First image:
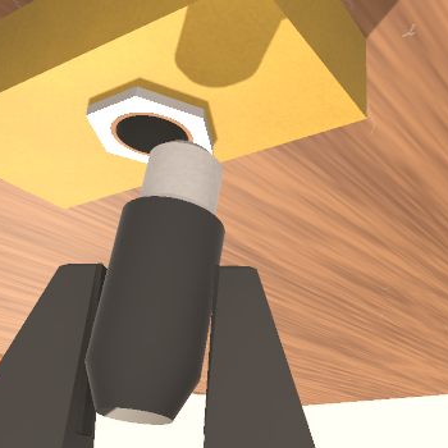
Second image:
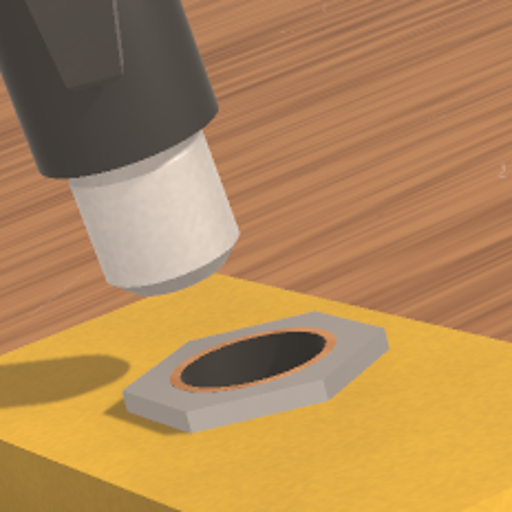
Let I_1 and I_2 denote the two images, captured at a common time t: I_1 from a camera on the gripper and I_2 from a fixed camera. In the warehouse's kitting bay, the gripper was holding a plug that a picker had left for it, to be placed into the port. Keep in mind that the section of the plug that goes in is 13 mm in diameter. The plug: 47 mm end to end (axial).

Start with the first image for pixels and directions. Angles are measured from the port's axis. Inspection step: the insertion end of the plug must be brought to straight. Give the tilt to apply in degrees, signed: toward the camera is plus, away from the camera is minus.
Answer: 4°

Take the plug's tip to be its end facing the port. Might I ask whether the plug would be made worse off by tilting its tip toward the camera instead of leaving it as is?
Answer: No
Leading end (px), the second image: (179, 273)
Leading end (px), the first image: (188, 156)
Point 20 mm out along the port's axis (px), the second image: (199, 150)
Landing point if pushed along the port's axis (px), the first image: (191, 121)
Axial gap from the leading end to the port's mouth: 7.2 mm
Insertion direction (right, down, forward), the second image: [0.23, 0.94, 0.24]
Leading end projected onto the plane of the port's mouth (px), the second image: (198, 345)

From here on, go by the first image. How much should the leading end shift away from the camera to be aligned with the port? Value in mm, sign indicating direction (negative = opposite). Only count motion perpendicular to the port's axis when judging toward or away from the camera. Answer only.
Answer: 7.1

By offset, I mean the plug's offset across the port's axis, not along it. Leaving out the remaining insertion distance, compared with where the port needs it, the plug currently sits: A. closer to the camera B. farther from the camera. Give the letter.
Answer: A
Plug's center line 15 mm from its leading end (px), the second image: (124, 127)
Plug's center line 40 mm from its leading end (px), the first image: (144, 370)
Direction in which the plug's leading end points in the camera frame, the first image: [0.09, -0.92, 0.38]
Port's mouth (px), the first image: (152, 136)
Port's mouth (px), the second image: (253, 359)
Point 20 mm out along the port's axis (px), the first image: (142, 232)

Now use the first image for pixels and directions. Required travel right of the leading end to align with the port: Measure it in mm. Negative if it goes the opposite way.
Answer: -6.6
